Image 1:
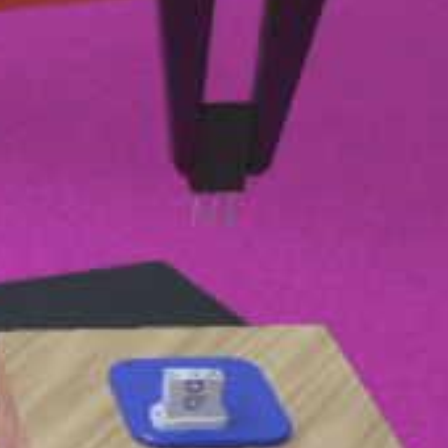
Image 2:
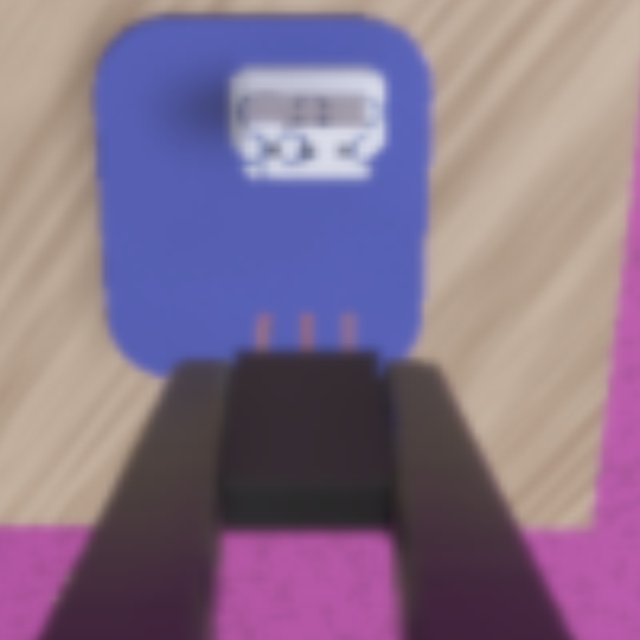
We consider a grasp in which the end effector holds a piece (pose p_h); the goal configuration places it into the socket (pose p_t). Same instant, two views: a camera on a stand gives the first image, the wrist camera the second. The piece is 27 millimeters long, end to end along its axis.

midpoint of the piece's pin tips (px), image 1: (211, 228)
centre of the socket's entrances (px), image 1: (194, 373)
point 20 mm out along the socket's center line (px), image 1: (204, 290)
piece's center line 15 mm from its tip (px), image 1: (219, 160)
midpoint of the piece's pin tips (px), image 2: (306, 318)
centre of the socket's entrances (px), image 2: (307, 151)
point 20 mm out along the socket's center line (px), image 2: (307, 240)
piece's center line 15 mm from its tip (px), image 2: (306, 416)
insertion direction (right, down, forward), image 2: [-0.04, -0.53, 0.85]
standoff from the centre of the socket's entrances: 34.3 mm
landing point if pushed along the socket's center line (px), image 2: (307, 151)
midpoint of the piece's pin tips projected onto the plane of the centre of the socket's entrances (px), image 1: (194, 373)
